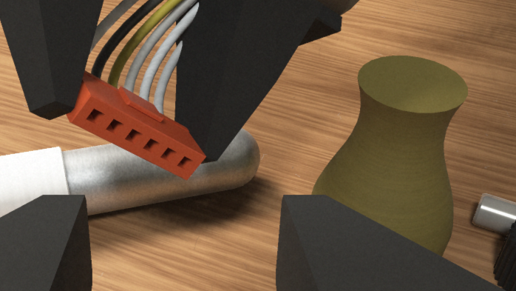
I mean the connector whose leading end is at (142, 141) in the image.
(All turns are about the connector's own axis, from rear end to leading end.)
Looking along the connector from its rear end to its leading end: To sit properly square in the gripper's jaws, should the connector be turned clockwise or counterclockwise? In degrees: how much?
6.7 degrees clockwise
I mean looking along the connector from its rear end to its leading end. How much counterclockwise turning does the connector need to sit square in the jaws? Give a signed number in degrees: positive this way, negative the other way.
-6.7
